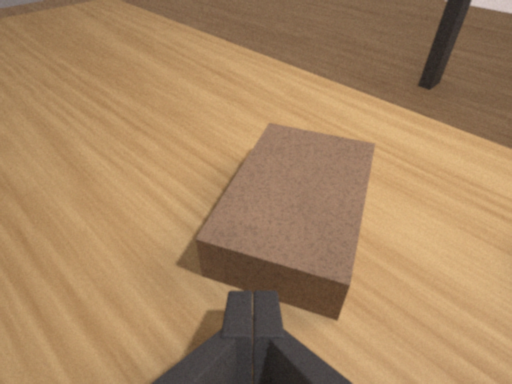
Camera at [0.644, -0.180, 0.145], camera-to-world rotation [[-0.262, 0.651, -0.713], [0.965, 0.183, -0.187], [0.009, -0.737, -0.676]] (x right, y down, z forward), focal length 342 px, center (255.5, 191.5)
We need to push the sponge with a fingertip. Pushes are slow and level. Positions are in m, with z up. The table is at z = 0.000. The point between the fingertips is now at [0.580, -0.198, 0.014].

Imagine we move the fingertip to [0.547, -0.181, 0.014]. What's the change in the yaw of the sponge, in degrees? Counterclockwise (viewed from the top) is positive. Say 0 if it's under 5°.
14

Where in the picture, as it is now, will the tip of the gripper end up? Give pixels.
[307, 262]
